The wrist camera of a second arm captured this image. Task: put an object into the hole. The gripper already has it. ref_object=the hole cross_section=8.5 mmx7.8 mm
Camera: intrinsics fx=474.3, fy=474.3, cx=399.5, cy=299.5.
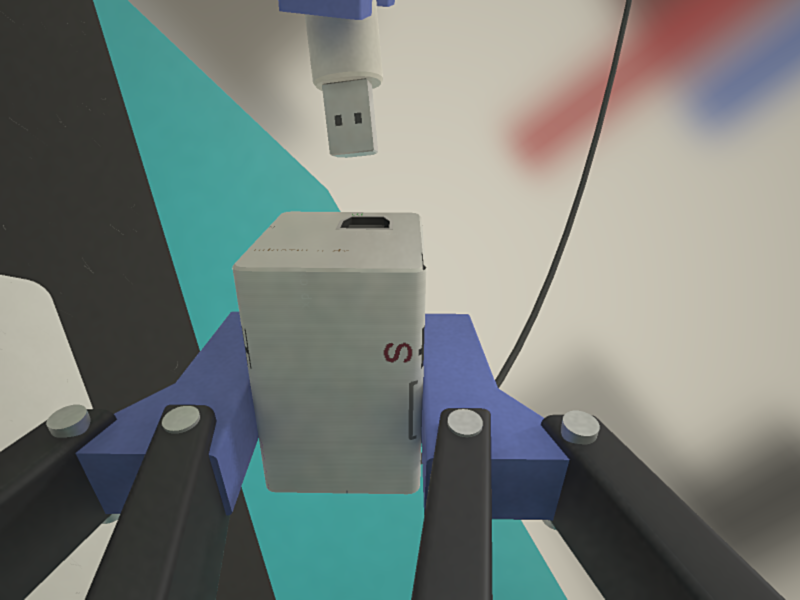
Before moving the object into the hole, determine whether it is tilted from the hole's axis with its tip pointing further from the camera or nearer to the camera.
nearer
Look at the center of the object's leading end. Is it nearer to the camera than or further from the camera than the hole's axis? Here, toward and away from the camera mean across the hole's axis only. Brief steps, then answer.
Tip at (356, 155), hole at (366, 222)
Gap along the axis ≈ 10.7 mm
Pushed straight in, it lands at (358, 212)
Its miss has a component of 10.2 px further from the camera
Scale that way ≈ 1.41 px/mm
Offset = 10.2 / 1.41 = 7.2 mm
Final answer: further
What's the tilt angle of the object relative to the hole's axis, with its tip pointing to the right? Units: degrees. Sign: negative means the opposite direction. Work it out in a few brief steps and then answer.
Tip at (356, 155)
20 mm back along its center line: (343, 36)
If it were straight, that would be at (352, 30)
The difference has a component of 8.9 px to the left
At about 5.9 px/mm, that's 8.9 / 5.9 = 1.5 mm
Its rear end leans asin(1.5 / 20) = 4° that way, so its tip points to the right
Final answer: +4
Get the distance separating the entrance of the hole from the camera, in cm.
8.7 cm
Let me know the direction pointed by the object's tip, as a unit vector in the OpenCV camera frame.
[0.09, 0.97, 0.21]
